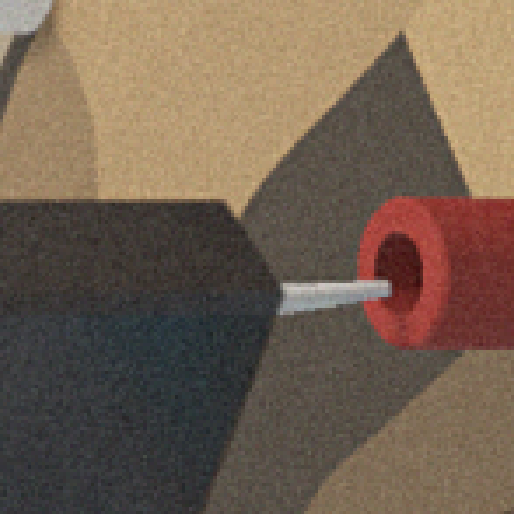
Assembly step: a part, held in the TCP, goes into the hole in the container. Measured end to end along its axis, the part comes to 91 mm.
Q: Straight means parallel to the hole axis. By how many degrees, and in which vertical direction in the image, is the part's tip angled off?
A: 6° up
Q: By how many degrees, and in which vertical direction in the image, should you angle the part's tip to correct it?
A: 6° down
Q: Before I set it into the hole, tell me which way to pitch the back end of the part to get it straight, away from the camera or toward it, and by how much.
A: Toward the camera by 5°
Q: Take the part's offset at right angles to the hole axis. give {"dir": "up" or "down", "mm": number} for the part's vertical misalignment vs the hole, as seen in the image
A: {"dir": "down", "mm": 1.4}
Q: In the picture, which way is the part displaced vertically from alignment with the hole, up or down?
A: Down
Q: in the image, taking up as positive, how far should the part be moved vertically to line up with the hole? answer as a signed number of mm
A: +1.4 mm
